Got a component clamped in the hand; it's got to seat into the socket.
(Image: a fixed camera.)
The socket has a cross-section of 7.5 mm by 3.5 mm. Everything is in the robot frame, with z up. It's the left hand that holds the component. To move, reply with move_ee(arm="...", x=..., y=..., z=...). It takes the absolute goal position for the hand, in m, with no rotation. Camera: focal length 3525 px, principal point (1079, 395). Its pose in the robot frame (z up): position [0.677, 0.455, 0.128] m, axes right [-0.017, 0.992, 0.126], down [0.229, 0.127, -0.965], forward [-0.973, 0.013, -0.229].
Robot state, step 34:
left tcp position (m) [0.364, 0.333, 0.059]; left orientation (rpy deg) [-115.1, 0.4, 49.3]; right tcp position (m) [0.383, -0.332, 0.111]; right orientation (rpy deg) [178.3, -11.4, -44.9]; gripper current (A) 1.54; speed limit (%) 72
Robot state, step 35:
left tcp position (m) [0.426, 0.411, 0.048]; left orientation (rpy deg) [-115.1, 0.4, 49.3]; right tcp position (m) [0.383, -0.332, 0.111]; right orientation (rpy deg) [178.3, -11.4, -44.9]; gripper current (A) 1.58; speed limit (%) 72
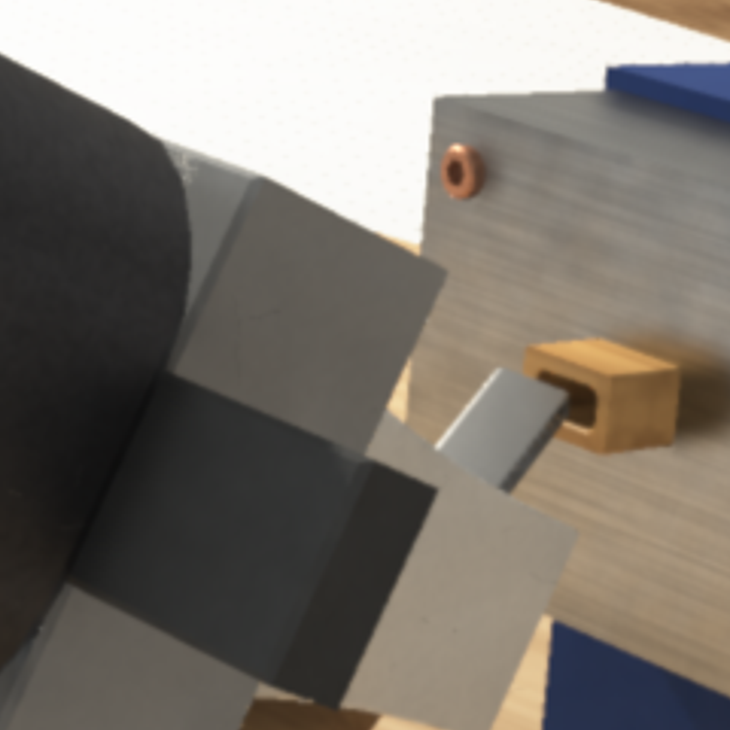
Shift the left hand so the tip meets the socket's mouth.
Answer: move_ee(arm="left", x=0.426, y=0.413, z=0.048)

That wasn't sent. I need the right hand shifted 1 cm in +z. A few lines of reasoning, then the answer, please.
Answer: Now at [0.383, -0.332, 0.111]
Move by [0.000, 0.000, 0.010]
x: 0.383 + 0.000 = 0.383
y: -0.332 + 0.000 = -0.332
z: 0.111 + 0.010 = 0.121
So: move_ee(arm="right", x=0.383, y=-0.332, z=0.121)

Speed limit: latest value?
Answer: 72%

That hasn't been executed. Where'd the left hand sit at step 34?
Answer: [0.364, 0.333, 0.059]

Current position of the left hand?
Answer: [0.426, 0.411, 0.048]
